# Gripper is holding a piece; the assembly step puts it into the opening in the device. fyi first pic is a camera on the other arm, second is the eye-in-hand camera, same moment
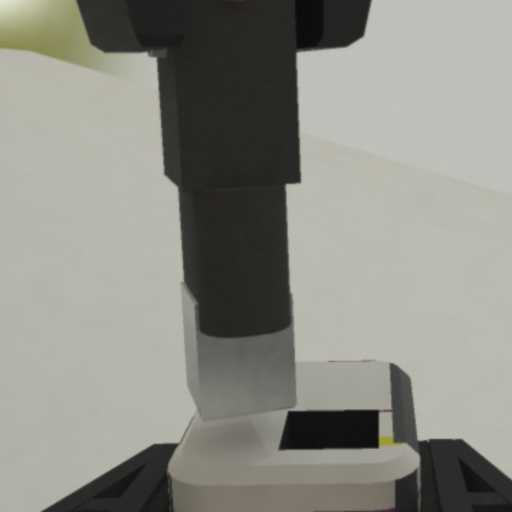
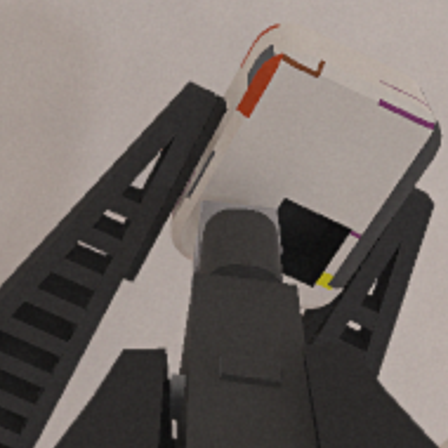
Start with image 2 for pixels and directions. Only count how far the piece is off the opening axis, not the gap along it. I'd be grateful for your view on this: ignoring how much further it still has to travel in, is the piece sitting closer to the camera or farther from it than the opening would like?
closer
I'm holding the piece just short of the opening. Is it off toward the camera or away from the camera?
It's off toward the camera.
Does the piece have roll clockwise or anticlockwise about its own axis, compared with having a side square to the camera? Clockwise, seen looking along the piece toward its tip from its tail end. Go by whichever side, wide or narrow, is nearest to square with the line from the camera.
clockwise
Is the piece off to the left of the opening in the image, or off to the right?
It's off to the left.
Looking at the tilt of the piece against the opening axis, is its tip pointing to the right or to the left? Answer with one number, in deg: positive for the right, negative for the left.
0
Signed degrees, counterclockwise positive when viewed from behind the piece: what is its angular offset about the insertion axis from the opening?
+20
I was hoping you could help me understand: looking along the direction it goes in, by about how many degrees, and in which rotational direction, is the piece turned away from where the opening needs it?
20° counterclockwise
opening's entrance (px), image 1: (331, 428)
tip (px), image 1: (240, 398)
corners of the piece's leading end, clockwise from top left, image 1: (189, 390), (272, 378), (294, 407), (203, 421)
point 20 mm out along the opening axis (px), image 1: (326, 263)
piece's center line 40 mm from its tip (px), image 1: (222, 46)
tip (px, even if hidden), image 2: (233, 235)
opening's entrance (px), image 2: (299, 243)
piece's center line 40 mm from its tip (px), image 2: (237, 400)
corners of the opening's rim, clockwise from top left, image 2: (284, 197), (353, 229), (313, 287), (246, 257)
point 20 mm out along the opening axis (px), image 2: (309, 313)
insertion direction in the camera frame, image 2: [0.14, -0.48, 0.86]
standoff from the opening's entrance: 4 mm
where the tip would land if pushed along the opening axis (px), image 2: (233, 221)
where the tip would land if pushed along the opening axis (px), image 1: (242, 434)
